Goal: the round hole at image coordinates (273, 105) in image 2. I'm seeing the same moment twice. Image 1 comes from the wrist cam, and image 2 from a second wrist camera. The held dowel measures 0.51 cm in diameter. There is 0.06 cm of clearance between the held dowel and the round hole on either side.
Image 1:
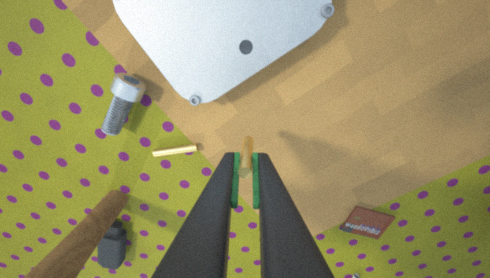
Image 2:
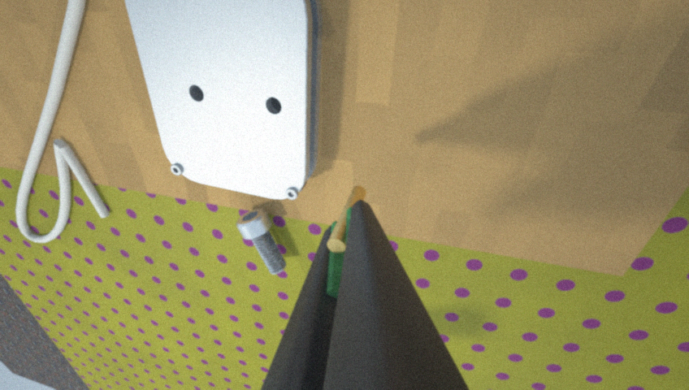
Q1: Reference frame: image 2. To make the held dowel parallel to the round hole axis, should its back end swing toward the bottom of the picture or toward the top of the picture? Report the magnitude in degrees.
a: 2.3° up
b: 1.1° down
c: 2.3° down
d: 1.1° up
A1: a

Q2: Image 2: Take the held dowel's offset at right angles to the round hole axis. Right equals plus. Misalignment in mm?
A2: 34.0 mm

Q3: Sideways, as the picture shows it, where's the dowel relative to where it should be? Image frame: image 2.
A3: Too far right

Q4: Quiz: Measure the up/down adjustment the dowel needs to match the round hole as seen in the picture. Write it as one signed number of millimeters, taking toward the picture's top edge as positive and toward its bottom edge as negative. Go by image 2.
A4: +24.4 mm

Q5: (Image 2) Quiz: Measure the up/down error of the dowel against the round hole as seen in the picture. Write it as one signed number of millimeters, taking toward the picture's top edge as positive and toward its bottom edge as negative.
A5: -24.4 mm

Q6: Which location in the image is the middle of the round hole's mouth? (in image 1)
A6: (246, 47)

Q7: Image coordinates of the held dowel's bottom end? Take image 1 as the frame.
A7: (248, 140)

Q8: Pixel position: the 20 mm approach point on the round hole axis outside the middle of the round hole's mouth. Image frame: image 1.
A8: (245, 49)

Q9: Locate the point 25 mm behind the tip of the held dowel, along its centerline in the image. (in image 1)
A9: (245, 168)

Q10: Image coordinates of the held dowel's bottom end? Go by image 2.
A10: (359, 191)

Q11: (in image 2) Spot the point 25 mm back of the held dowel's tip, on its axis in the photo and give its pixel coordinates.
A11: (339, 239)

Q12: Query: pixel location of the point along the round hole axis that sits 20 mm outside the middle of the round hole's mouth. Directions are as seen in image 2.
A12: (244, 122)

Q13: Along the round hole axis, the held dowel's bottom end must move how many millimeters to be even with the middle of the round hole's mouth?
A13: 10.9 mm

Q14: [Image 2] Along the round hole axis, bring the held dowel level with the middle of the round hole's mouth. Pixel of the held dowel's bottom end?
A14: (365, 177)

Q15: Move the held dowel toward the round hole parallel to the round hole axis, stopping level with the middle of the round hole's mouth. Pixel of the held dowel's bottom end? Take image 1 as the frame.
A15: (248, 131)
